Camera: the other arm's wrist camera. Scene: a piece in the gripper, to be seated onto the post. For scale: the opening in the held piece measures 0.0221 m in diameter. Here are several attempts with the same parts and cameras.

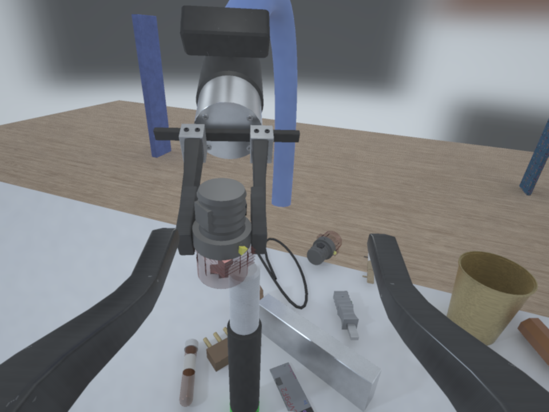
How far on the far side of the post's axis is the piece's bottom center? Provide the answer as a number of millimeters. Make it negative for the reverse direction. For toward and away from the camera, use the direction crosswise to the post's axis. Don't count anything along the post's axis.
-6.8
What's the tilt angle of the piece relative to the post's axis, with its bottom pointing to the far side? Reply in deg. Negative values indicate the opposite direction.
+4.9
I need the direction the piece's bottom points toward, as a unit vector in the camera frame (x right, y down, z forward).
[-0.07, 0.84, 0.54]

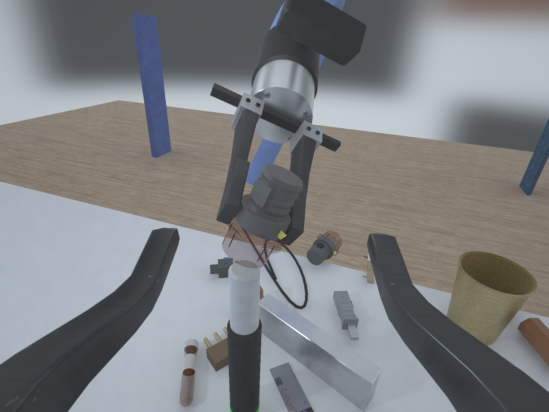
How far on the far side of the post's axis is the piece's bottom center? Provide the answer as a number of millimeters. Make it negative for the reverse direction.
+3.6
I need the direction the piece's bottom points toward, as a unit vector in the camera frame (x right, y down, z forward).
[-0.42, 0.81, 0.40]

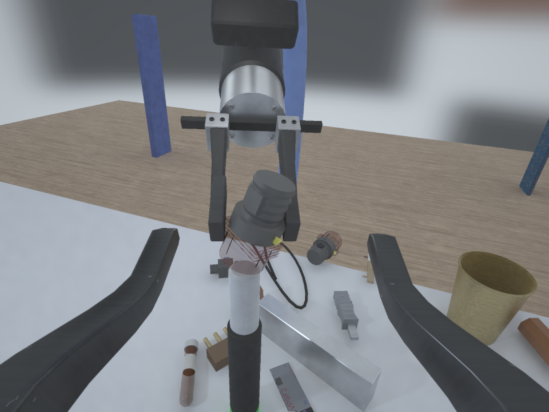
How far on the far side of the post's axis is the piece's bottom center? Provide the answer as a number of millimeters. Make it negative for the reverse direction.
+1.6
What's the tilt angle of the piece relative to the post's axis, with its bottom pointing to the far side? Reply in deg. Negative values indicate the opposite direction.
+1.9
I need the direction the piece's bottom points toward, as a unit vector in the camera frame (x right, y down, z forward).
[-0.37, 0.82, 0.44]

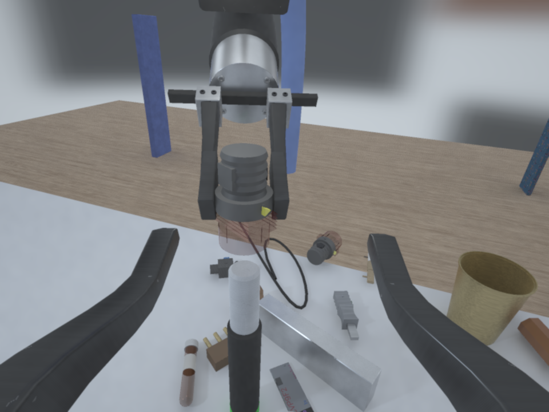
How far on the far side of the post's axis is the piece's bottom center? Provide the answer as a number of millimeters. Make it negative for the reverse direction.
0.0
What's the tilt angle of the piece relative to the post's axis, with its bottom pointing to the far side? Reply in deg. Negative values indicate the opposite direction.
0.0
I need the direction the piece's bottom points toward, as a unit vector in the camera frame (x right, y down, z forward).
[-0.04, 0.88, 0.47]
